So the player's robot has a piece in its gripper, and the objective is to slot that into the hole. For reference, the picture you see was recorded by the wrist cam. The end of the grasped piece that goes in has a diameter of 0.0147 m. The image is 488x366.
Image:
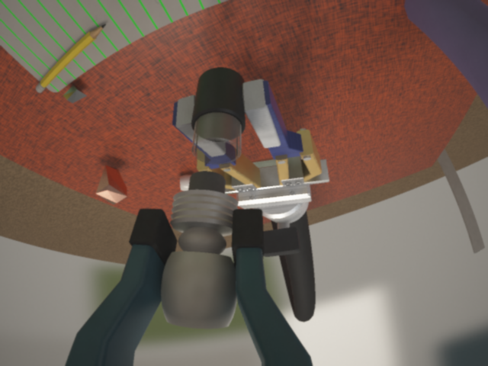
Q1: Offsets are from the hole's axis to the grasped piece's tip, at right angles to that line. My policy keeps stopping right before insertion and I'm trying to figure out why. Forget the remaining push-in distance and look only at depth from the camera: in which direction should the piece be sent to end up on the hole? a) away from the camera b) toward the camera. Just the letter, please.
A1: b

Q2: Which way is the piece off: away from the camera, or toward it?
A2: away

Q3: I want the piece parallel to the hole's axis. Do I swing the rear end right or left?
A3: Right

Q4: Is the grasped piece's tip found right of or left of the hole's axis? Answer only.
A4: Left

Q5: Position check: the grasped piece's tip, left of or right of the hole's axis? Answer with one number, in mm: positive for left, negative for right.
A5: 2.6
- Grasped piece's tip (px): (207, 178)
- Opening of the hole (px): (216, 152)
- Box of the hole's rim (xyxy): [195, 140, 237, 163]
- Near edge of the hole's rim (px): (217, 140)
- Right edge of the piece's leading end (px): (224, 180)
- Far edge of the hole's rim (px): (215, 163)
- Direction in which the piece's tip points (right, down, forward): [0.03, -0.91, 0.42]
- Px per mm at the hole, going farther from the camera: 1.5
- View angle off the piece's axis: 65°
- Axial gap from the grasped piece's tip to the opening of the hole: 2.4 mm
